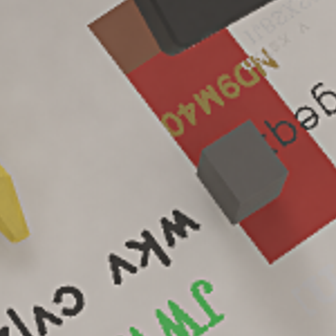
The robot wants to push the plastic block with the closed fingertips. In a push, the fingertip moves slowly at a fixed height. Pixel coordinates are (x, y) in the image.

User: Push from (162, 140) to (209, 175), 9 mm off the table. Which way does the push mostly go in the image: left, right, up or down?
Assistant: right

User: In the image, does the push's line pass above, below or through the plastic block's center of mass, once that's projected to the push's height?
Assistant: Below it

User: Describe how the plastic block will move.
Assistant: It slides, and turns counterclockwise by about 10° (seen from above).
